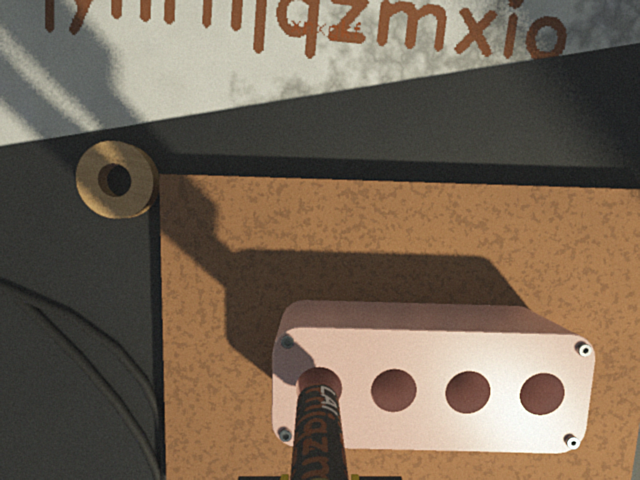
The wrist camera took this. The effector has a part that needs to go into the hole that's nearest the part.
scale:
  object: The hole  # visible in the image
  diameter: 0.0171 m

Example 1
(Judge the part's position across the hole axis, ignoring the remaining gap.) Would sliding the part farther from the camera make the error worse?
No
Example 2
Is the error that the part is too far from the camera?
No
